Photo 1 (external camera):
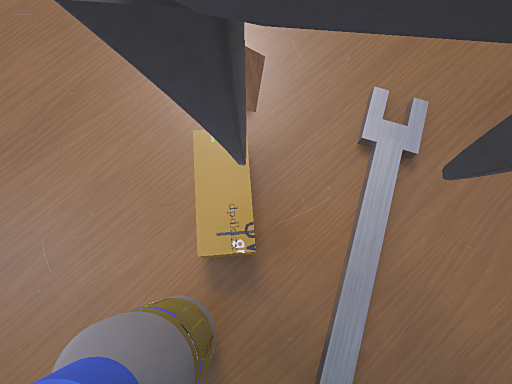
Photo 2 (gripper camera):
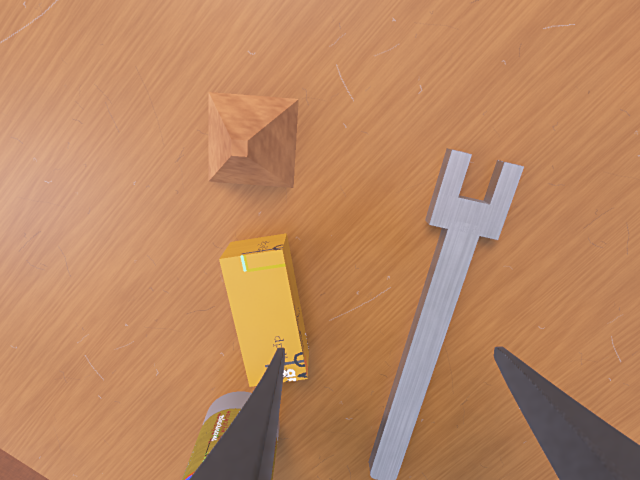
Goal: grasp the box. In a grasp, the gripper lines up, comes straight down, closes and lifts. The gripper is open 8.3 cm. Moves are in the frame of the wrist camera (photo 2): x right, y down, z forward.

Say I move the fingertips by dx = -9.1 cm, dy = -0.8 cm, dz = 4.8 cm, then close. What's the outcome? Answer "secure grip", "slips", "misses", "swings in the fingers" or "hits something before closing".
hits something before closing

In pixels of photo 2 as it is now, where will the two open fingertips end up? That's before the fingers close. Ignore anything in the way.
[112, 312] and [277, 311]

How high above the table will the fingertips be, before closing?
1.5 cm

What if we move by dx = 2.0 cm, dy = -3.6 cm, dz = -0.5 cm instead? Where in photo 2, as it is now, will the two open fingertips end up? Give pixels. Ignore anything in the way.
[335, 263] and [550, 261]

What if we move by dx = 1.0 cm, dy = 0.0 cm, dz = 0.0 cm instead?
[309, 352] and [518, 351]

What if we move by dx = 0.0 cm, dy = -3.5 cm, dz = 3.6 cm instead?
[291, 259] and [464, 258]
